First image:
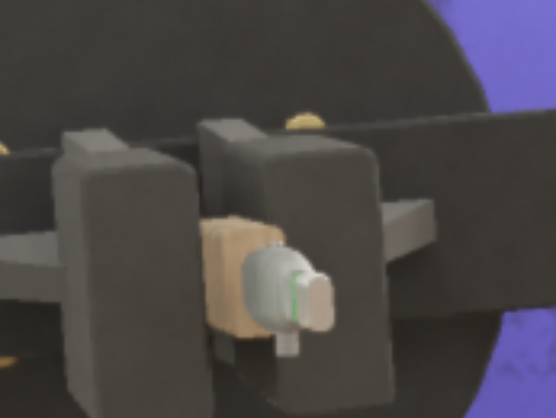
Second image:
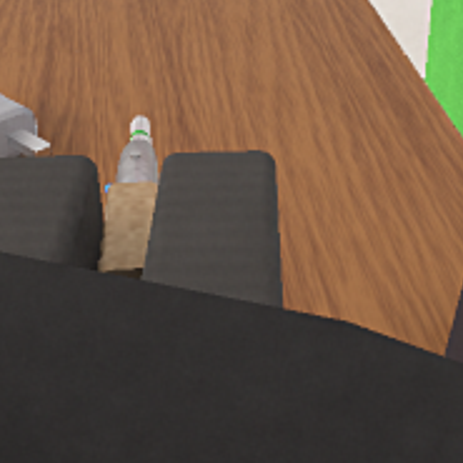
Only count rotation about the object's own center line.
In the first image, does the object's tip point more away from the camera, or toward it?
Toward
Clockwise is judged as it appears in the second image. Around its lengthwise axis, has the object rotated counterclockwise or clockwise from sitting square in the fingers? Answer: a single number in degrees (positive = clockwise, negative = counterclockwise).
0.0
